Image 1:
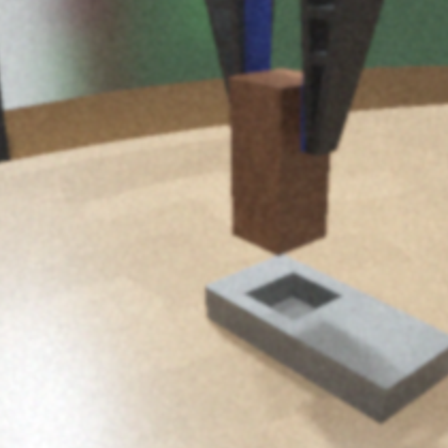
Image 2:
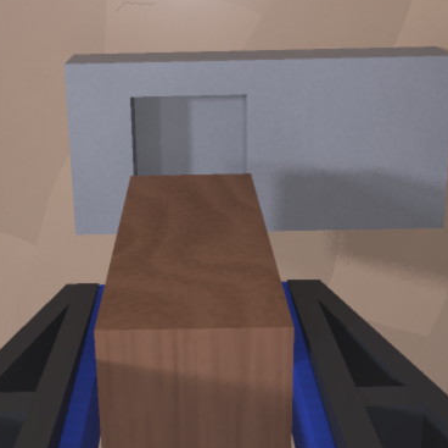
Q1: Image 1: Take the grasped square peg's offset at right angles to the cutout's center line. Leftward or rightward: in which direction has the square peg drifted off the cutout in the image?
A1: Leftward
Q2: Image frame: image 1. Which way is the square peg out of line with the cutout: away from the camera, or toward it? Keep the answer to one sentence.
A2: It is out of line toward the camera.
